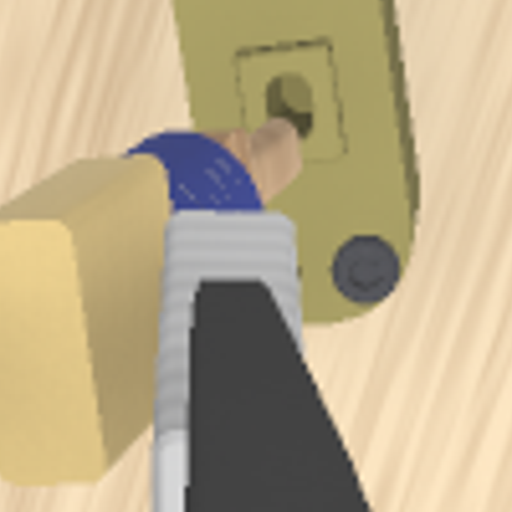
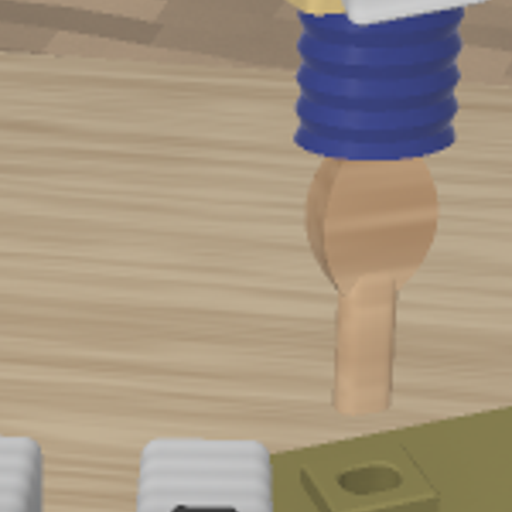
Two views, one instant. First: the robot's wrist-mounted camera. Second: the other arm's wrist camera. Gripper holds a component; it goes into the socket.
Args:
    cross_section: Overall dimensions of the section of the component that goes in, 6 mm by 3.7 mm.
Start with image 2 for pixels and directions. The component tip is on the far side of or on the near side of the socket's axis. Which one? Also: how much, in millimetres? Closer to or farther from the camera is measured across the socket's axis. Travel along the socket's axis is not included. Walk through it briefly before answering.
Image 2: tip at [361, 406], socket at [370, 477]
Image 1: tip at [281, 149], socket at [288, 108]
Let g be the gap along the axis, d the offset away from image 2's camera, and s the offset to the right in image 2
s ≈ -1.5 mm
In image 2 it looks 7.1 mm out along the axis: 0.8 g + 0.61 d = 7.1
In image 1 it looks 1.1 mm across the axis (right is positive): -0.99 d - 0.12 s = 1.1
Solving: g = 9.6 mm, d = -0.9 mm
Answer: 0.9 mm to the near side
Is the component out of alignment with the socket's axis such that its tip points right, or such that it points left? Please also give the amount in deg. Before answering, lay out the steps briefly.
Tip at [361, 406]
30 mm back along its center line: [375, 121]
If it were straight, that would be at [385, 141]
The difference has a component of 11.9 px left
At about 10.8 px/mm, that's 11.9 / 10.8 = 1.1 mm
Its rear end leans asin(1.1 / 30) = 2° that way, so its tip points right
Answer: 2° right
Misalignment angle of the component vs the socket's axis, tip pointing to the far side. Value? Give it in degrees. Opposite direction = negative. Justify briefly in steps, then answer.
Tip at [361, 406]
30 mm back along its center line: [375, 121]
If it were straight, that would be at [385, 141]
The difference has a component of 22.4 px to the far side
At about 5.0 px/mm, that's 22.4 / 5.0 = 4.5 mm
Its rear end leans asin(4.5 / 30) = 9° that way, so its tip points to the near side
Answer: -9
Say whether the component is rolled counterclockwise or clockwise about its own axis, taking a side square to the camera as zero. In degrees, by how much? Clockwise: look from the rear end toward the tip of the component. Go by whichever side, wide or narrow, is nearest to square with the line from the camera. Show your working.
Across its tip, its midline runs from [334, 410] to [388, 401]
Square to the camera, that would run from [332, 404] to [391, 407]
So it's rolled about 25° counterclockwise
Answer: 25° counterclockwise
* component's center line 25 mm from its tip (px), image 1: [199, 216]
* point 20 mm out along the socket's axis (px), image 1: [263, 157]
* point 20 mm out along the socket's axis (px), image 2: [385, 315]
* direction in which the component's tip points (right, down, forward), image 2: [0.00, 0.90, 0.44]
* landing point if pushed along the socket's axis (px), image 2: [355, 481]
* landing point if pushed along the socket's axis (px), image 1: [292, 125]
